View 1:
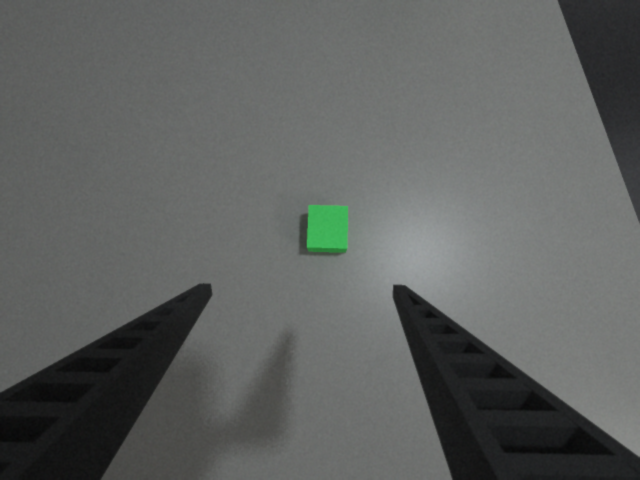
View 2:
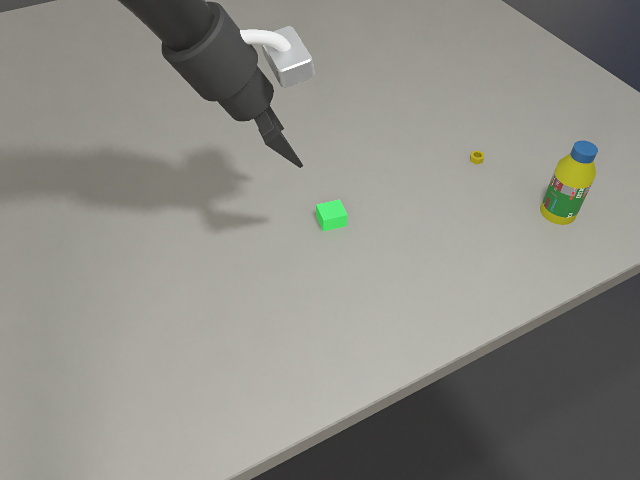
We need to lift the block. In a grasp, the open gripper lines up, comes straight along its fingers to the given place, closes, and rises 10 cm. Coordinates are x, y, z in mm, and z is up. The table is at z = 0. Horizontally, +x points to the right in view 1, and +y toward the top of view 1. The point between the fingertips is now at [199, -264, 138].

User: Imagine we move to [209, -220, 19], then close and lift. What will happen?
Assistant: It's held firmly, and lifts cleanly.

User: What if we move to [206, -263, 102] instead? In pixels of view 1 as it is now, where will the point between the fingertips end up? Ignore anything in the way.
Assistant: [322, 290]

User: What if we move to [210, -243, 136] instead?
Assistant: [330, 236]

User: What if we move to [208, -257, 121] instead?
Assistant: [326, 273]

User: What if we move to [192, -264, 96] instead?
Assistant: [293, 292]

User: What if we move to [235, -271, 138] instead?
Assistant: [398, 308]

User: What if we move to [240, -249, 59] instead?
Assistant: [376, 269]

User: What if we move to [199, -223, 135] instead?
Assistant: [303, 187]

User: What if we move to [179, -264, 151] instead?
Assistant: [236, 288]
